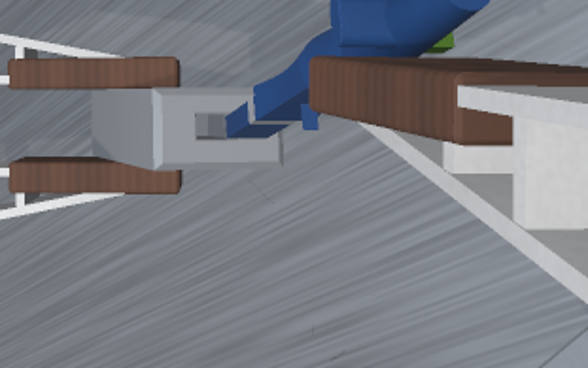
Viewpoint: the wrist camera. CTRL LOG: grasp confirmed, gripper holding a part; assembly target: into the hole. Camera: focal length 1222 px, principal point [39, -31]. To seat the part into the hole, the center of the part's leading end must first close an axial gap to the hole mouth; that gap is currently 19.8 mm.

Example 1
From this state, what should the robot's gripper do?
Tilt the part's tail end 13° down in the image, pivoting on its tip. Shift the part 0.0018 m away from the camera. Then slide it straight in.
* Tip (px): [245, 128]
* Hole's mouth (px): [217, 126]
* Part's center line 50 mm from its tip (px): [379, 41]
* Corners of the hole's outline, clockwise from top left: [196, 114], [237, 114], [238, 139], [197, 139]
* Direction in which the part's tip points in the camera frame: [-0.14, 0.32, 0.94]
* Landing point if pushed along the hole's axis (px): [207, 124]
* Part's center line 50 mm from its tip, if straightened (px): [390, 140]
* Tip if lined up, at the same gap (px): [257, 130]
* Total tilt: 13°
